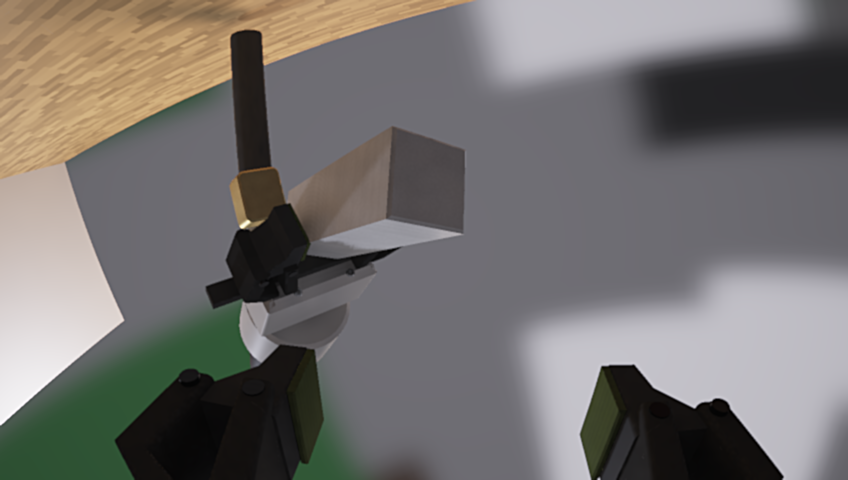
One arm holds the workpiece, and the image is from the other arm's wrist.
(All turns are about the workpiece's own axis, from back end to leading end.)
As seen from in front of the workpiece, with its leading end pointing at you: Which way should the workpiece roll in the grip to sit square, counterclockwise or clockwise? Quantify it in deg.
Counterclockwise, 24.2 deg
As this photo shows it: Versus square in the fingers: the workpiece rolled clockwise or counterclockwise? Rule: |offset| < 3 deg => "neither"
Clockwise
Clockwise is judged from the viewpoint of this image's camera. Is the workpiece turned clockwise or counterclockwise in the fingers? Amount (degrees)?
Clockwise, 24.2 deg
